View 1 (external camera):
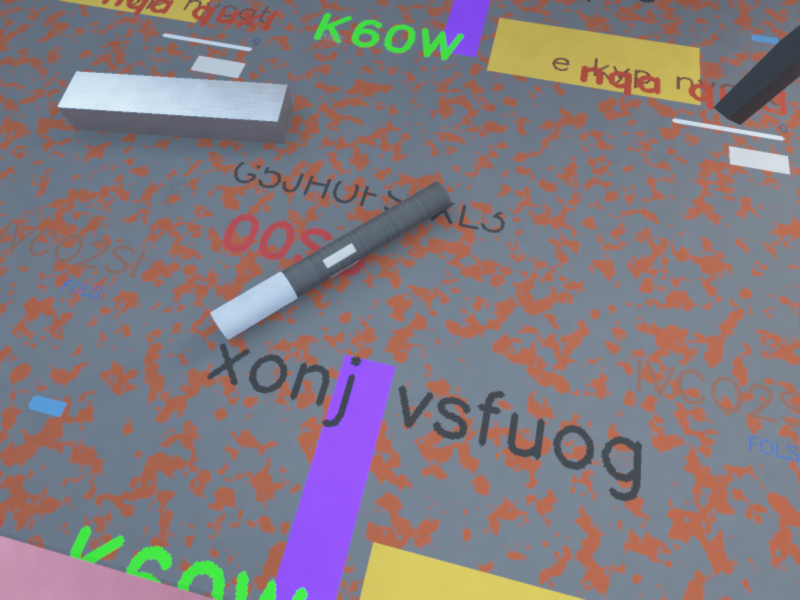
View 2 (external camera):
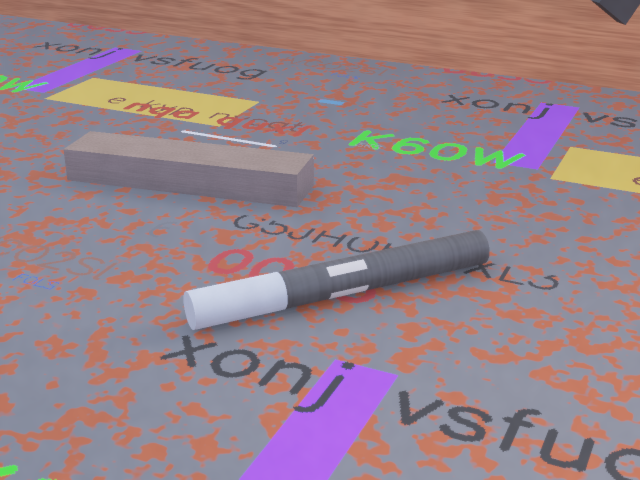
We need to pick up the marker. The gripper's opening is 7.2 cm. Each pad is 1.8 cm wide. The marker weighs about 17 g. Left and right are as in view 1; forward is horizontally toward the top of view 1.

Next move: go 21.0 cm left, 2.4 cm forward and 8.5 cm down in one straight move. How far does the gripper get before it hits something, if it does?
All the way
